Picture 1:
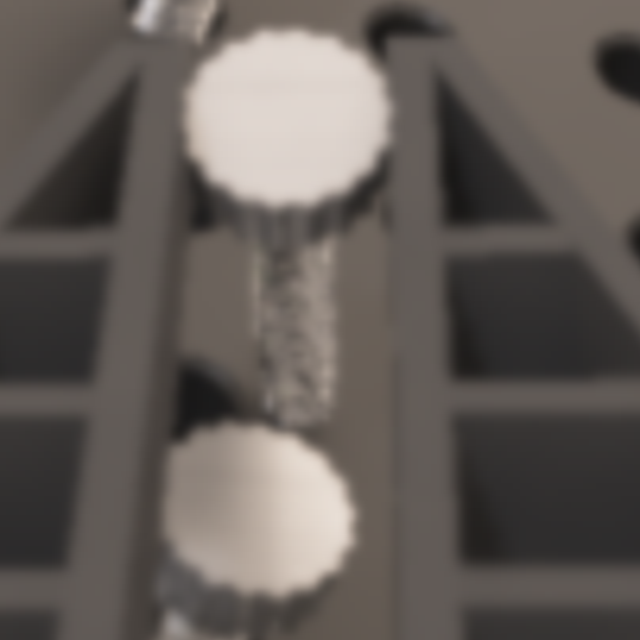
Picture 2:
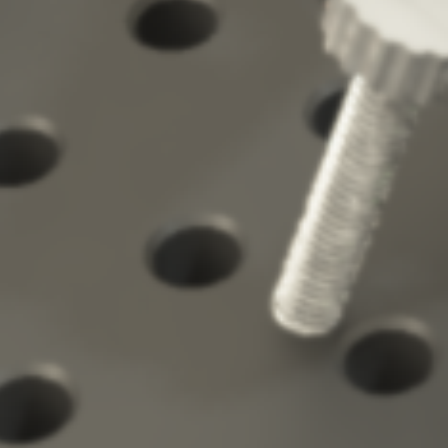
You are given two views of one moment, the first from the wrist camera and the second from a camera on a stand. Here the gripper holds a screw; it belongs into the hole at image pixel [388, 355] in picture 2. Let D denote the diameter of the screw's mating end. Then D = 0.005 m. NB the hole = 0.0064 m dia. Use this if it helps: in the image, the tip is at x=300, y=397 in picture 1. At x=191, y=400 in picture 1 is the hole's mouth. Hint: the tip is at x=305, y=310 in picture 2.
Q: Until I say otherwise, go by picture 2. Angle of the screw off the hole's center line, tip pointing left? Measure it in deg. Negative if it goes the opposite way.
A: 18
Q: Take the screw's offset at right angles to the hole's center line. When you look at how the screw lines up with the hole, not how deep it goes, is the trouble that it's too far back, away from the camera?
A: Yes
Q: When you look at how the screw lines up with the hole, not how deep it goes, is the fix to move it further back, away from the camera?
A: No
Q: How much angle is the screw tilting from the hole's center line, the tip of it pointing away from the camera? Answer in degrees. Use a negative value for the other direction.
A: 5
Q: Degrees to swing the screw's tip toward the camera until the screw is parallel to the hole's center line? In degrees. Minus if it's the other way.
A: 5
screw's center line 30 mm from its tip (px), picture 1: x=288, y=153
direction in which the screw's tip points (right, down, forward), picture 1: [0.01, 0.63, 0.78]
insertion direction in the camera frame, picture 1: [-0.25, 0.73, 0.63]
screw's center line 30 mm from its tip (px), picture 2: x=412, y=29
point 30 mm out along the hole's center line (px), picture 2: x=358, y=51
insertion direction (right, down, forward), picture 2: [-0.04, 0.74, 0.67]
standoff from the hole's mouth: 1 mm
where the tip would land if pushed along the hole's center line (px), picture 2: x=306, y=318
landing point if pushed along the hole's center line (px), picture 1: x=296, y=405
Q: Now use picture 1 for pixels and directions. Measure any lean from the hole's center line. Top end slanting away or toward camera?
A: toward
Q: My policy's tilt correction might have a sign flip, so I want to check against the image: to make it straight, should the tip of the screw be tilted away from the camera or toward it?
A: The tip should be tilted toward the camera.
